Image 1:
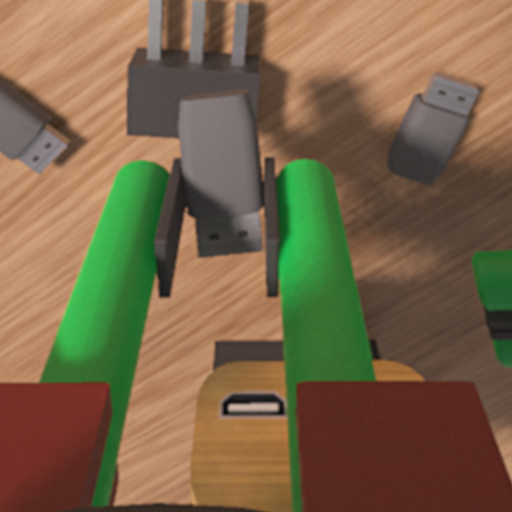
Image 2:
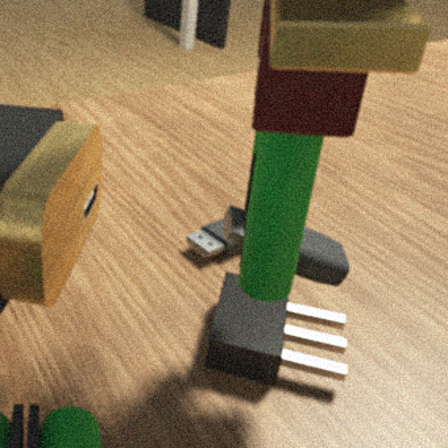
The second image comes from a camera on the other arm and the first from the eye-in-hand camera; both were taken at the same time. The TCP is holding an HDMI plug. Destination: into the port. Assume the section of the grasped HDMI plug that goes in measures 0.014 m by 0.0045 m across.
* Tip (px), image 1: (231, 251)
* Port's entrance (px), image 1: (253, 404)
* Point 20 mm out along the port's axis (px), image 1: (252, 336)
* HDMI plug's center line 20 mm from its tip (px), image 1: (221, 158)
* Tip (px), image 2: (227, 223)
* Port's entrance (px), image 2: (91, 201)
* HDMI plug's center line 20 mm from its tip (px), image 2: (292, 247)
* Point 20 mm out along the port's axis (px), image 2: (158, 210)
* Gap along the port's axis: 39 mm
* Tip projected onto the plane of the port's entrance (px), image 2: (95, 205)
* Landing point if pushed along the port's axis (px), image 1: (234, 387)

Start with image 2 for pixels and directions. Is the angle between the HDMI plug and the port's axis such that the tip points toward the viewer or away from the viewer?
Toward

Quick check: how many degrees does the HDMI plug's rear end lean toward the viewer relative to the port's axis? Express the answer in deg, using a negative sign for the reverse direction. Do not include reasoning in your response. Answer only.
-16

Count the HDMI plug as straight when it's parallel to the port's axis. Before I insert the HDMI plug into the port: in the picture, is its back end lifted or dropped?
Dropped

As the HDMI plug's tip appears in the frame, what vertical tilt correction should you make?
Tip tilted down

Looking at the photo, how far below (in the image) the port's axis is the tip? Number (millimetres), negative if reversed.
1

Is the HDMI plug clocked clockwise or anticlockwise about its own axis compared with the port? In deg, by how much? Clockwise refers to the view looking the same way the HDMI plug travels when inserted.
0 degrees

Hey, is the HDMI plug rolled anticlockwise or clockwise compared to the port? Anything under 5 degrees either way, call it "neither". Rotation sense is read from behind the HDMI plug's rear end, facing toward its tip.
neither

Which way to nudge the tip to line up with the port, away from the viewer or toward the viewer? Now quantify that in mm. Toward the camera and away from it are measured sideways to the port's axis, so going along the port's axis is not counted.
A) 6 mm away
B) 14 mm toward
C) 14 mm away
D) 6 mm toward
D

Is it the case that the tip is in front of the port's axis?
No

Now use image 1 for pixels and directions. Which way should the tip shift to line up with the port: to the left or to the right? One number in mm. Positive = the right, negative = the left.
4

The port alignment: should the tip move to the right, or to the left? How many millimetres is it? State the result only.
4 mm right
